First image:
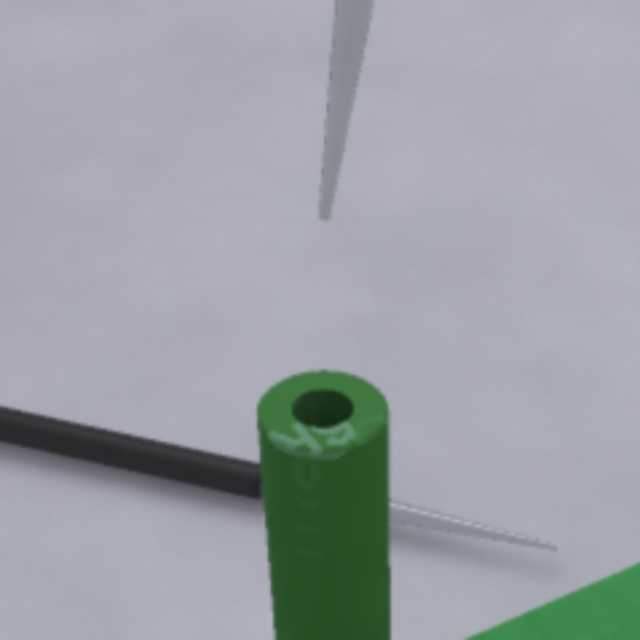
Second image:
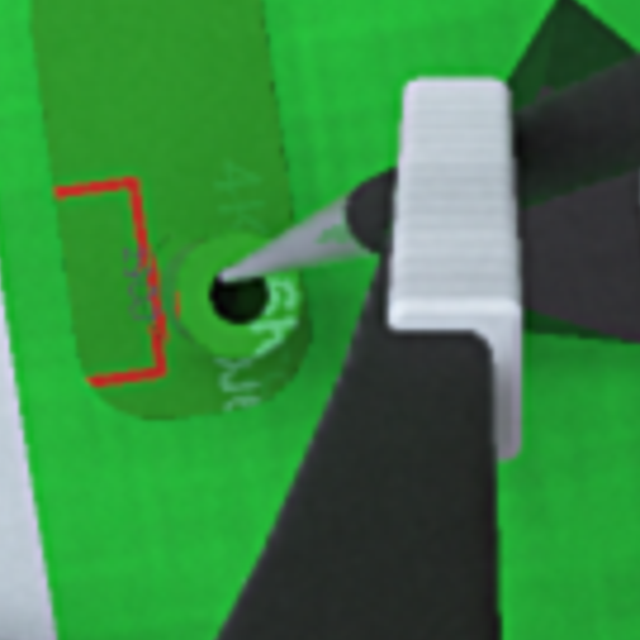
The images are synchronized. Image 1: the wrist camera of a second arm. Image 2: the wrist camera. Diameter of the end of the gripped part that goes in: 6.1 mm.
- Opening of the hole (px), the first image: (322, 408)
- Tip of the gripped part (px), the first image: (324, 216)
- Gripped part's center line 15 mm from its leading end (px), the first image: (342, 89)
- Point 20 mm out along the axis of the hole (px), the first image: (315, 249)
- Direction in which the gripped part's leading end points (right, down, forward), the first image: [-0.16, 0.56, 0.81]
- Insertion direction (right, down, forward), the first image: [-0.01, 0.66, 0.75]
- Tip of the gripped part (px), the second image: (226, 276)
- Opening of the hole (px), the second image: (239, 294)
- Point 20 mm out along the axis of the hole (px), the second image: (252, 296)
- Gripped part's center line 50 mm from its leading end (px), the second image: (370, 219)
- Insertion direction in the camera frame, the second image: [-0.15, 0.16, 0.98]
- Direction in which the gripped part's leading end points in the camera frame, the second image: [-0.32, 0.24, 0.92]
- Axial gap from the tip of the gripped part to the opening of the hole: 22 mm
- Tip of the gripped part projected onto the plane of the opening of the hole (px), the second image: (213, 276)
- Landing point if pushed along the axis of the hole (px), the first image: (330, 388)

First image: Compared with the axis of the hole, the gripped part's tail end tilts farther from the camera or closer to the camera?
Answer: Closer

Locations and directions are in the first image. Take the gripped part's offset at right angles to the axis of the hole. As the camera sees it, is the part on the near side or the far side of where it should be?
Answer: the far side

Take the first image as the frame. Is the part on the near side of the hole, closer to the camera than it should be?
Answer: No

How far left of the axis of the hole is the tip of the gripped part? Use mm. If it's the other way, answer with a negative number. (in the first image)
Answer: -1

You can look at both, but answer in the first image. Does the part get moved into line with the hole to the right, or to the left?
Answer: left

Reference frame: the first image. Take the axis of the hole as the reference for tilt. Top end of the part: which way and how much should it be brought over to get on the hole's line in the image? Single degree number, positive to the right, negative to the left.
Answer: -8°

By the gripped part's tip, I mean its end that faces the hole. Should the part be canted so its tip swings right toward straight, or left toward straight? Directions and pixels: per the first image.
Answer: Right

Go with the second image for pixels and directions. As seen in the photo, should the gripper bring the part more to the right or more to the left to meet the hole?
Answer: It should bring it more to the right.
